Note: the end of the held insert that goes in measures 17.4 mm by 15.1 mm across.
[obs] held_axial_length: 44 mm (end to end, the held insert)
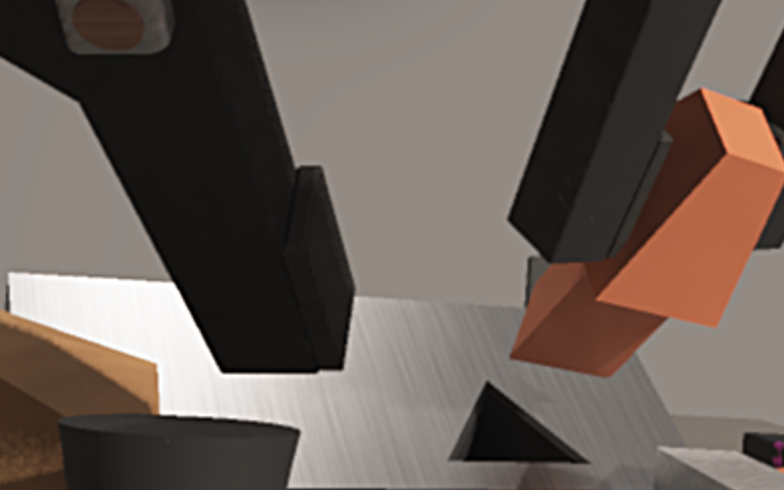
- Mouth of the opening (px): (509, 433)
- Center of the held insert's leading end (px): (549, 341)
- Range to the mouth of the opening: 21.6 cm
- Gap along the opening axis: 10.7 mm
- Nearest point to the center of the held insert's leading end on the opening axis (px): (530, 372)
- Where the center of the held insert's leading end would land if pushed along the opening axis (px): (529, 401)
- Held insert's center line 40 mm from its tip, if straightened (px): (636, 86)

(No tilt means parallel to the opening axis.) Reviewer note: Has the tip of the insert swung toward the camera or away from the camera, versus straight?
The tip has swung 6.5° away from the camera.

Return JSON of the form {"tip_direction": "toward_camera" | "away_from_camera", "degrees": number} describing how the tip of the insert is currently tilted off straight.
{"tip_direction": "away_from_camera", "degrees": 6.5}

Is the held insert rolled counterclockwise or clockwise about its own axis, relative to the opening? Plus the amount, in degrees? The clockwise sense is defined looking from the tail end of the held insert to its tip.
Counterclockwise, 4.0 degrees

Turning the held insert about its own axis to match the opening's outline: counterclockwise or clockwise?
Clockwise

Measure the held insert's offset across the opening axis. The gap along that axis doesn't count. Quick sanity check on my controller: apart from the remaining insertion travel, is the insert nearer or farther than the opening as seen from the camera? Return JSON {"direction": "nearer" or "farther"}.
{"direction": "farther"}

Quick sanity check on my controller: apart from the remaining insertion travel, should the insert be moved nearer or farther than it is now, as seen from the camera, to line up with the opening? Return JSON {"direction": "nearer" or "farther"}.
{"direction": "nearer"}

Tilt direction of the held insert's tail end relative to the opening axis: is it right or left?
Right

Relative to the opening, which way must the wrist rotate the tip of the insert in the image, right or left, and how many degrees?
Right, 19.1 degrees
